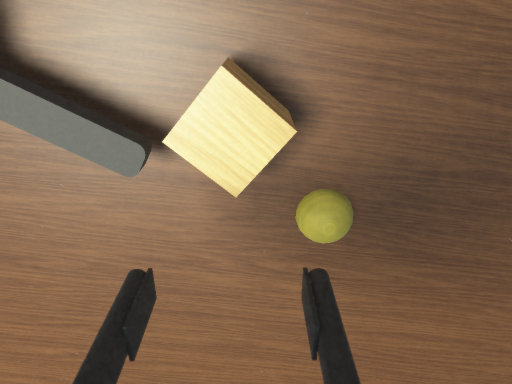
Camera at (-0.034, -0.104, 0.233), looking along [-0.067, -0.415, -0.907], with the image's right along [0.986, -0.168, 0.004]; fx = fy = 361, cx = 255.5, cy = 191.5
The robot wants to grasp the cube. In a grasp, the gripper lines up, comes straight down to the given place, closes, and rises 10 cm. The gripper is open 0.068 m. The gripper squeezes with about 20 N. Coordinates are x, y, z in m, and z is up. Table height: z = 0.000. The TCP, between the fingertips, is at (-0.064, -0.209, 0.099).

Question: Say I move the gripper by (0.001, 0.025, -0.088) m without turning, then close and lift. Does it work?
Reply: No.

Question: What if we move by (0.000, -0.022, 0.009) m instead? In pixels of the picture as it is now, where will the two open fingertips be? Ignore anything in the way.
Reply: (163, 333) and (309, 332)

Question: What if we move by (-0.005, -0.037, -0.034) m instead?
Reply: (178, 297) and (293, 296)

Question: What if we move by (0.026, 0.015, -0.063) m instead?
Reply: (215, 189) and (329, 189)

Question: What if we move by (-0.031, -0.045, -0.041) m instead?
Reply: (144, 304) and (253, 303)
